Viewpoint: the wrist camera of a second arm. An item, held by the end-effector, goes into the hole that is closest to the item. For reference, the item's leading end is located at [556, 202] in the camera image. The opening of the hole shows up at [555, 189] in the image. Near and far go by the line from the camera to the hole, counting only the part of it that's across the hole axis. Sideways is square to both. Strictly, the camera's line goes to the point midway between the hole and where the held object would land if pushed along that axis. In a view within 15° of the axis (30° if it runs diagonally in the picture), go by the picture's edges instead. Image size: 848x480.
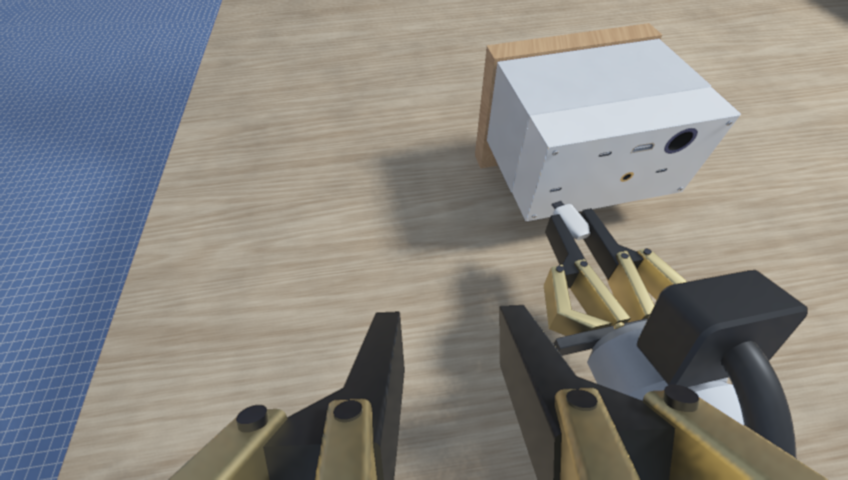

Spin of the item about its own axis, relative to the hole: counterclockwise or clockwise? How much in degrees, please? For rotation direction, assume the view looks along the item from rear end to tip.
Can't tell exactly from this view: probably between 29° clockwise and 6° counterclockwise. A closer look or another angle would help.

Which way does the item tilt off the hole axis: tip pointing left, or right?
left

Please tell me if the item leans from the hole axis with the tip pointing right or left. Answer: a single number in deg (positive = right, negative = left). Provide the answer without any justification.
-8

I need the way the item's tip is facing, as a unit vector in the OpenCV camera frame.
[-0.35, -0.74, 0.57]

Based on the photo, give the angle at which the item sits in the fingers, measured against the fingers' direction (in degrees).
9

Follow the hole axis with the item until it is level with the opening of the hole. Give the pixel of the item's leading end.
[550, 192]

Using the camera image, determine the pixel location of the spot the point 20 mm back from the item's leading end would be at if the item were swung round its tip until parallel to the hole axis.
[568, 224]
